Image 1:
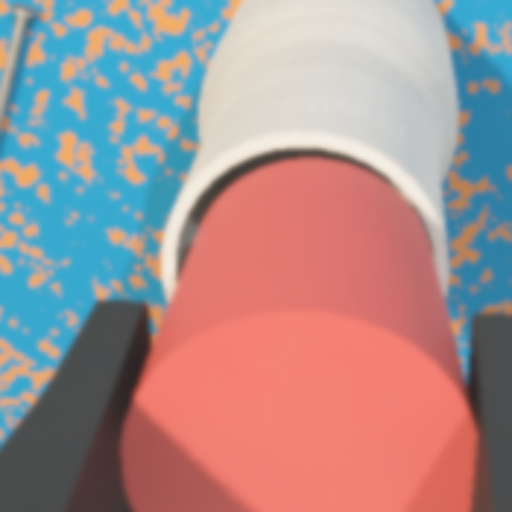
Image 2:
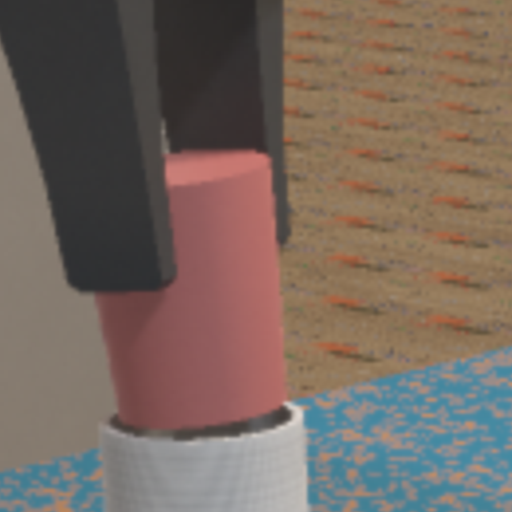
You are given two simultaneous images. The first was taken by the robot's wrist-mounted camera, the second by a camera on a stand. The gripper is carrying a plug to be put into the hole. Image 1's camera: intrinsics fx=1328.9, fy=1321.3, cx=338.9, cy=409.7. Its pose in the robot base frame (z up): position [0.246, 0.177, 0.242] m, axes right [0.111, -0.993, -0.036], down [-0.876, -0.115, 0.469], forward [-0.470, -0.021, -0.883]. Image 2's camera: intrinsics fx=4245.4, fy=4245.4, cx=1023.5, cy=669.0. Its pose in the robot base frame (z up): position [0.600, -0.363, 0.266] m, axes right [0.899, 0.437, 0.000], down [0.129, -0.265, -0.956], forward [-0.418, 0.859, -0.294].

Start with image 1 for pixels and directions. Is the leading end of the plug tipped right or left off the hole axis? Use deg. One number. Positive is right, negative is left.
-2
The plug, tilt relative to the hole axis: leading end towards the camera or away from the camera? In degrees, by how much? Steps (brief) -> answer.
If it were straight, the plug would be seen about 22° from end-on
It's seen about 26° from end-on
Its back end leans 26 - 22 = 4° away from the camera, so its leading end points towards the camera
Answer: 4° towards
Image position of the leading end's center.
(312, 271)
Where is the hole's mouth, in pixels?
(304, 273)
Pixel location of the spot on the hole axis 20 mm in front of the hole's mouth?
(293, 348)
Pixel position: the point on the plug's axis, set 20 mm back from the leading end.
(307, 360)
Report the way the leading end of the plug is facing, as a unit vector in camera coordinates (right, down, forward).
[0.01, -0.53, 0.85]
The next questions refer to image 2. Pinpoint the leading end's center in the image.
(203, 407)
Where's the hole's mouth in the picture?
(201, 418)
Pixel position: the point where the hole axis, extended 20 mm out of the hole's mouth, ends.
(194, 296)
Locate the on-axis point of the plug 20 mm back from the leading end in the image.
(187, 286)
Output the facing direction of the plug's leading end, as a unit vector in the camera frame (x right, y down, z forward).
[0.07, 0.95, 0.29]
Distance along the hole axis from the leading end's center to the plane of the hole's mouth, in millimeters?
2.0 mm
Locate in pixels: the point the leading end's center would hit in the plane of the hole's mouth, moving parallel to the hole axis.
(204, 419)
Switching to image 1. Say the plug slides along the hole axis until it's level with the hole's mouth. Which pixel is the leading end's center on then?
(313, 265)
